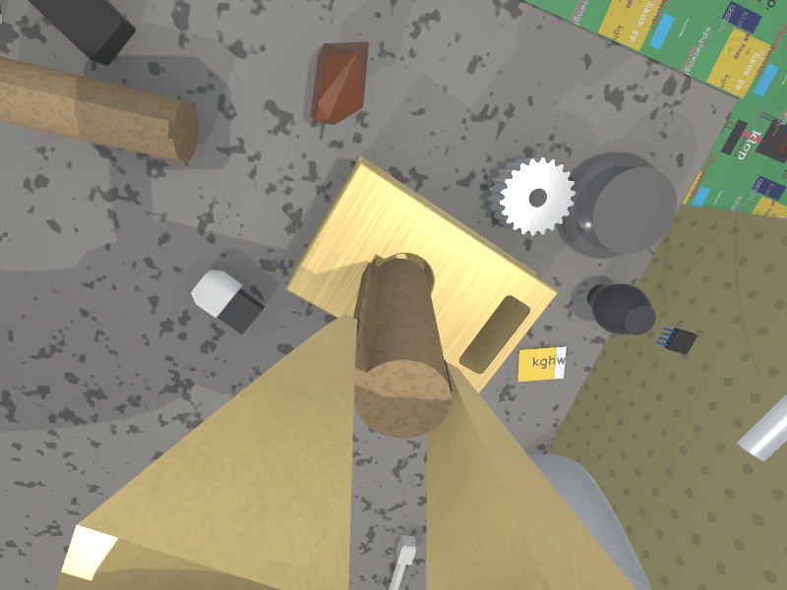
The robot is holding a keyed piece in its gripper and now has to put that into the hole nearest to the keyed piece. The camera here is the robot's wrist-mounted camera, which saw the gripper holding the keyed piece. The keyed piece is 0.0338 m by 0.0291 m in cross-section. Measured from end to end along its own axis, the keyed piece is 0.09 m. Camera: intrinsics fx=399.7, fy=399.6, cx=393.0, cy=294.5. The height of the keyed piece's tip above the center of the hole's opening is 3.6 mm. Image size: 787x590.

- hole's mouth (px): (404, 282)
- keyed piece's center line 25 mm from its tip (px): (400, 307)
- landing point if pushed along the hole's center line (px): (398, 283)
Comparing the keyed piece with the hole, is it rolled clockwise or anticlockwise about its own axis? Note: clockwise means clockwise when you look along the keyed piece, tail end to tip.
anticlockwise
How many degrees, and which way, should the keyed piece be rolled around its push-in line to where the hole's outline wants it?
4.1° clockwise.
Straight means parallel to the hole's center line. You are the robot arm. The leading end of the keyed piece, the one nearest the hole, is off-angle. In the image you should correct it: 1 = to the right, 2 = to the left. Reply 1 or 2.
2
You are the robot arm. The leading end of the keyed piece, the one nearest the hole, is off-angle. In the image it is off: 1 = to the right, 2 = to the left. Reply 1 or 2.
1
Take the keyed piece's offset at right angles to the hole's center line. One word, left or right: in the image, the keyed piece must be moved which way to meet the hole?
right
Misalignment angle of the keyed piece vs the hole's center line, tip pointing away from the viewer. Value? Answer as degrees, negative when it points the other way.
-4.4
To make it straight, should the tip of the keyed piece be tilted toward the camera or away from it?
The tip should be tilted 4.4° away from the camera.
